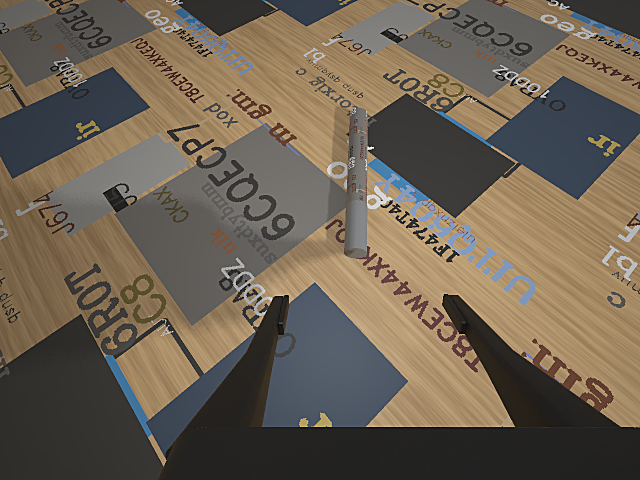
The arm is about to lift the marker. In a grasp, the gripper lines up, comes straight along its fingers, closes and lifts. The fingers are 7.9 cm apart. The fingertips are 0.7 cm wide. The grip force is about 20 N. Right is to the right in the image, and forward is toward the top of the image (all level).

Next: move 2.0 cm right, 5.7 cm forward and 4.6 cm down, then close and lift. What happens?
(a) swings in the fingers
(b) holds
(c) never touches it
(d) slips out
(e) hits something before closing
b

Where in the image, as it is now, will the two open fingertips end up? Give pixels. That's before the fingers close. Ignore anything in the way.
[326, 244] and [436, 243]

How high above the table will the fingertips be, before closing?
0.7 cm

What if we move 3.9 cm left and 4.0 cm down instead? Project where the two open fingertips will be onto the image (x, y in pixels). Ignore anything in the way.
[233, 321] and [359, 320]

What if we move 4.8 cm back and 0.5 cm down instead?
[285, 404] and [457, 404]

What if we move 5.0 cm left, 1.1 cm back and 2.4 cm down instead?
[205, 332] and [344, 331]

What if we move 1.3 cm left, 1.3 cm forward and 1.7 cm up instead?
[259, 264] and [420, 262]

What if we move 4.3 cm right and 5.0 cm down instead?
[362, 324] and [485, 324]

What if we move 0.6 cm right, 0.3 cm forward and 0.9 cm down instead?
[302, 300] and [447, 299]

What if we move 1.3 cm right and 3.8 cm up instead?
[311, 270] and [502, 269]
